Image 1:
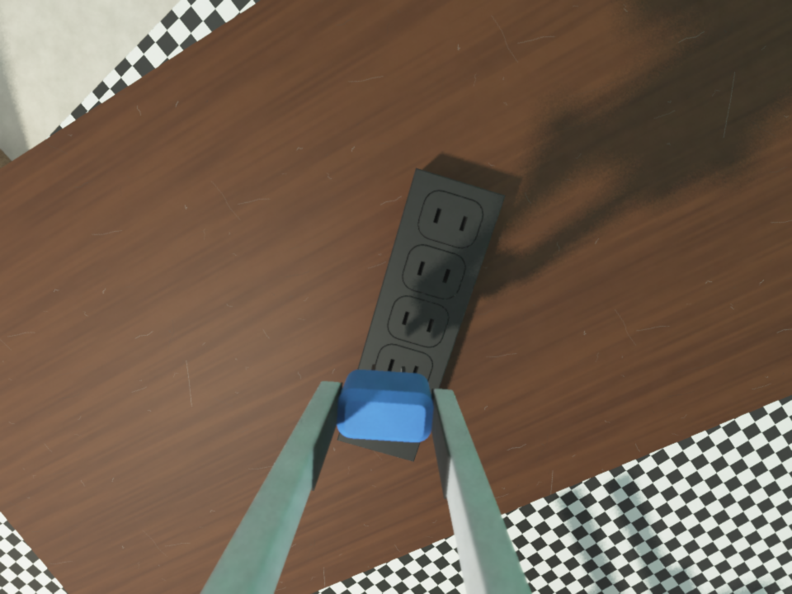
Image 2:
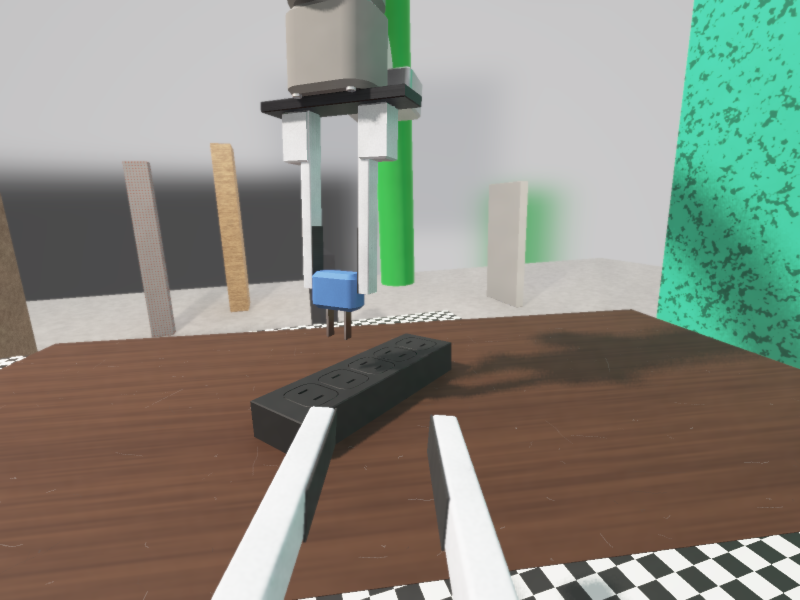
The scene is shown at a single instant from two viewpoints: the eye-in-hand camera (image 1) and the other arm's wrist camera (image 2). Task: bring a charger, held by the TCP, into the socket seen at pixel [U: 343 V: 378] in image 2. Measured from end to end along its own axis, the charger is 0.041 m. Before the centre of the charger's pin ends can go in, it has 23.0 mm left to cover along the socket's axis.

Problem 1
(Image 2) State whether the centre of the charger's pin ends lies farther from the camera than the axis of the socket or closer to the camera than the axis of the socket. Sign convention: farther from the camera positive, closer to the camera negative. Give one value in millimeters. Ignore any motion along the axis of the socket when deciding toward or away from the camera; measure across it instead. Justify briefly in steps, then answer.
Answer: Image 2: tip at x=339, y=337, socket at x=343, y=378
Image 1: tip at x=388, y=371, socket at x=403, y=368
Let g be the gap along the axis, d the offset away from image 2's camera, and s the offset to the right in image 2
s ≈ -1.2 mm
In image 2 it looks 25.2 mm out along the axis: 0.92 g + 0.4 d = 25.2
In image 1 it looks 1.6 mm out along the axis: 0.39 g - 0.78 d - 0.48 s = 1.6
Solving: g = 23.0 mm, d = 10.2 mm
Final answer: 10.2
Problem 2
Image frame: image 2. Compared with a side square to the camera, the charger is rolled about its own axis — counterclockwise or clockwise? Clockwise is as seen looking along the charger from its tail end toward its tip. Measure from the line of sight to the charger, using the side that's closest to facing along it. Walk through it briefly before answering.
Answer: Across its tip, its midline runs from x=329, y=335 to x=348, y=339
Square to the camera, that would run from x=327, y=337 to x=350, y=337
So it's rolled about 33° clockwise
Final answer: clockwise
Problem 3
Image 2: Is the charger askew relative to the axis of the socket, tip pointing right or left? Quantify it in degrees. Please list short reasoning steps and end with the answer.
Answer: Tip at x=339, y=337
30 mm back along its center line: x=338, y=289
If it were straight, that would be at x=336, y=289
The difference has a component of 2.5 px right
At about 1.68 px/mm, that's 2.5 / 1.68 = 1.5 mm
Its tail end leans asin(1.5 / 30) = 3° that way, so its tip points left
Final answer: 3° left
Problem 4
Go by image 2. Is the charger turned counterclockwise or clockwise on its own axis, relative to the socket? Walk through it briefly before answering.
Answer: Across its tip, its midline runs from x=329, y=335 to x=348, y=339
Matched to the socket, that would run from x=331, y=335 to x=347, y=339
So it's rolled about 12° counterclockwise
Final answer: counterclockwise
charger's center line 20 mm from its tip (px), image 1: x=386, y=391
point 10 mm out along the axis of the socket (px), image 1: x=402, y=377
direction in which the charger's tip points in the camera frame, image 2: [-0.02, 0.98, 0.20]
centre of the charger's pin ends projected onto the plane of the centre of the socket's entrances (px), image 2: x=341, y=372
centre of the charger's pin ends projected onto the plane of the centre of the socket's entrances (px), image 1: x=391, y=353
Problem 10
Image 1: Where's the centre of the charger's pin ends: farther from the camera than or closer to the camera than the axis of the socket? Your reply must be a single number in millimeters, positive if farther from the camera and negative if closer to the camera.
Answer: -7.8
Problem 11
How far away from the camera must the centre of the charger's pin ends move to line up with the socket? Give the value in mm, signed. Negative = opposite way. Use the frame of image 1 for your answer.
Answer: 7.8
